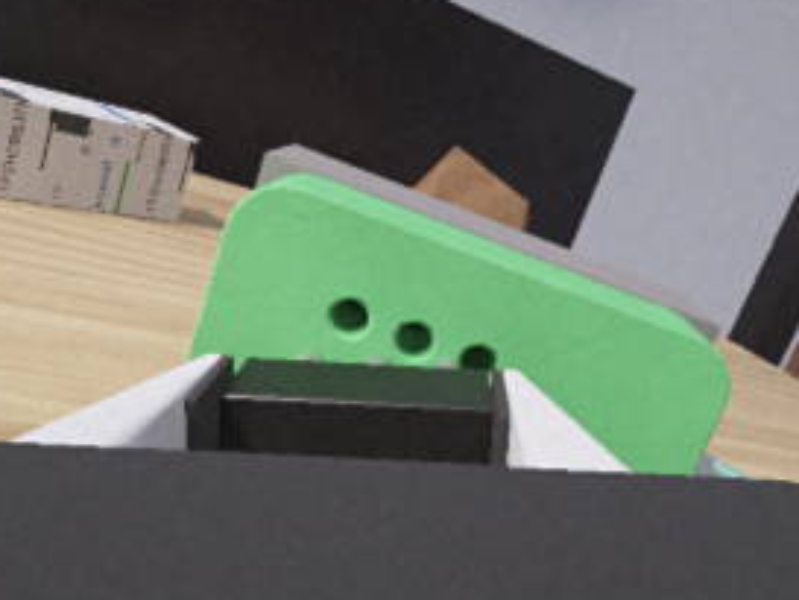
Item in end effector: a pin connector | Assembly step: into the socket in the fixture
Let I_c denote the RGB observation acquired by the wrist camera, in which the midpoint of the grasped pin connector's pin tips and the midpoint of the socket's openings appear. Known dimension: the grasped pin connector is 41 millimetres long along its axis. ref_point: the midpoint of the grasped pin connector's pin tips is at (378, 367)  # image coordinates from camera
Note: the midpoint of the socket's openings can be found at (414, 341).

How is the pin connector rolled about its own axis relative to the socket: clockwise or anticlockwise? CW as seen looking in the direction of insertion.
Anticlockwise

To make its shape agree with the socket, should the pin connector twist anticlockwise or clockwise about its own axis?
Clockwise

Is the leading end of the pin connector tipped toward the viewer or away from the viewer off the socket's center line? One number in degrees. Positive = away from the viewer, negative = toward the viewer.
0

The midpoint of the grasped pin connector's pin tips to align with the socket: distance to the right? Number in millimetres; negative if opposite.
5.2

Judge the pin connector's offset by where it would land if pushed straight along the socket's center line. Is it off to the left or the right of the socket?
left

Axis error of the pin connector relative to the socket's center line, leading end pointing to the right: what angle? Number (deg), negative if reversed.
0

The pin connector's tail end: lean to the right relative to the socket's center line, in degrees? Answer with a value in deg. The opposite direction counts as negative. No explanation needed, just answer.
0

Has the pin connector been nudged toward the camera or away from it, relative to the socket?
Away from it
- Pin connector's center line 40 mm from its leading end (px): (356, 445)
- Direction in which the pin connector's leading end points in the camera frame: [-0.02, -0.33, 0.94]
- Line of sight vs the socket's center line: 14 degrees
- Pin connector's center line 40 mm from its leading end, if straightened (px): (356, 445)
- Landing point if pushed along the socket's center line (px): (378, 366)
